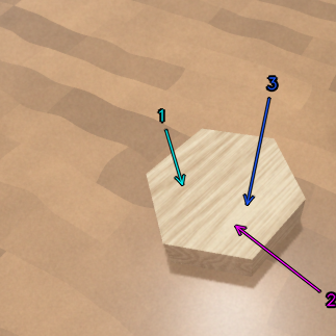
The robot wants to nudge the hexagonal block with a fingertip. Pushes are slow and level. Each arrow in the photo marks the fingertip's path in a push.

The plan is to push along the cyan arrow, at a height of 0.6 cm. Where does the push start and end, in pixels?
From (166, 130) to (182, 184)

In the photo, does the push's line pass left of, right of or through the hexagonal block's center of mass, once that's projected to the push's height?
Left of it

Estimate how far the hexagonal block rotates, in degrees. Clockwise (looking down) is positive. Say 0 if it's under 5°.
-10
